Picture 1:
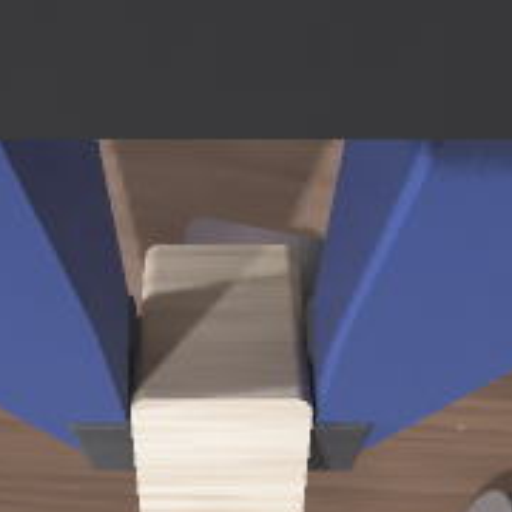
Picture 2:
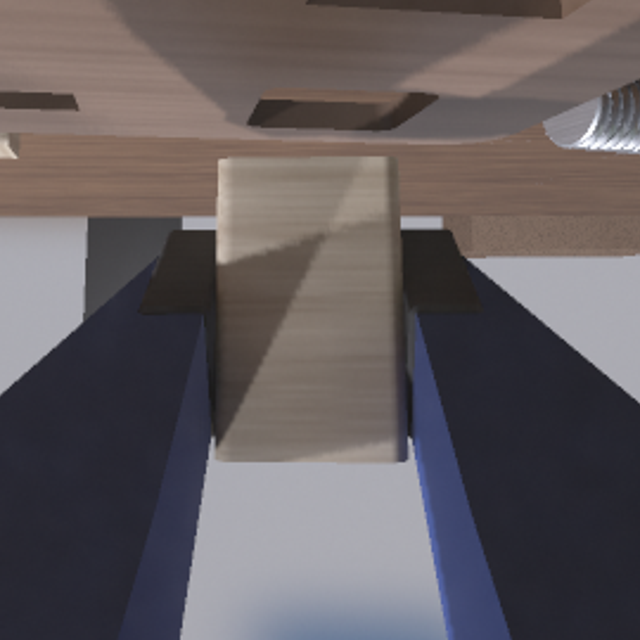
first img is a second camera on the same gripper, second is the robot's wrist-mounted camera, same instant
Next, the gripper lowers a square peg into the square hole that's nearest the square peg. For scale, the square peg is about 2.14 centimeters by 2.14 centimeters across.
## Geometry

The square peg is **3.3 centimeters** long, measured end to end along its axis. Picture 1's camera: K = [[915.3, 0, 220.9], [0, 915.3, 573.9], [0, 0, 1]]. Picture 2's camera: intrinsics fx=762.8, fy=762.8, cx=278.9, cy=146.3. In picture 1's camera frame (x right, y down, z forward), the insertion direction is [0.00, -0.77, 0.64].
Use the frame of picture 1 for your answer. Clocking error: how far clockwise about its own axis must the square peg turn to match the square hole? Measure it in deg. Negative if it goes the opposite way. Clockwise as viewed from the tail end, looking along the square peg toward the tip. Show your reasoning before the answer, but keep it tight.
Across its tip, its midline runs from [149, 310] to [293, 310]
Matched to the square hole, that would run from [149, 298] to [291, 323]
So it's rolled about 12° counterclockwise
Answer: +12

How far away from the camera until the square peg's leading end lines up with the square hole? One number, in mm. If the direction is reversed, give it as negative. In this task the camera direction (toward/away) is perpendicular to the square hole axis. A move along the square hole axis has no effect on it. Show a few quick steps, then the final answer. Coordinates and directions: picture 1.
Picture 1: tip at [221, 310], square hole at [246, 293]
Picture 2: tip at [307, 171], square hole at [336, 111]
Let g be the gap along the axis, d the offset away from picture 1's camera, and s the offset to the right in picture 1
s ≈ -3.9 mm
In picture 1 it looks 2.3 mm out along the axis: 0.55 g + 0.84 d + 0.02 s = 2.3
In picture 2 it looks 7.7 mm out along the axis: 0.97 g + 0.23 d = 7.7
Solving: g = 8.6 mm, d = -2.8 mm
Answer: +2.8

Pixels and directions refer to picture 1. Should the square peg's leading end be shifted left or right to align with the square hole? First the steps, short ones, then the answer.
Tip at [221, 310], square hole at [246, 293]
Gap along the axis ≈ 8.6 mm
Pushed straight in, it lands at [221, 278]
Its miss has a component of 24.9 px left
Scale that way ≈ 6.43 px/mm
Offset = 24.9 / 6.43 = 3.9 mm
Answer: Right
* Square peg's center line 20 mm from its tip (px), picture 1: [221, 397]
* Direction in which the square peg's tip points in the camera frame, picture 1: [0.00, -0.77, 0.64]
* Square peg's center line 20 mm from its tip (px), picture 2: [309, 330]
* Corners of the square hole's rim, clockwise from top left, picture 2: [266, 86], [446, 93], [390, 131], [244, 126]
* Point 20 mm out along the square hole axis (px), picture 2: [339, 261]
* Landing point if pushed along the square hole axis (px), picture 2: [307, 107]

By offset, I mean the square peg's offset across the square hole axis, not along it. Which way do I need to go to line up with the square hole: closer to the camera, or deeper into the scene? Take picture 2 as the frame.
Deeper into the scene.

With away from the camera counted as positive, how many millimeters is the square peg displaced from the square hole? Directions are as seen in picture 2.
-2.8 mm

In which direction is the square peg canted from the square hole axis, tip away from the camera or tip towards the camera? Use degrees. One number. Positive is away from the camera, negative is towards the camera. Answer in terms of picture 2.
0
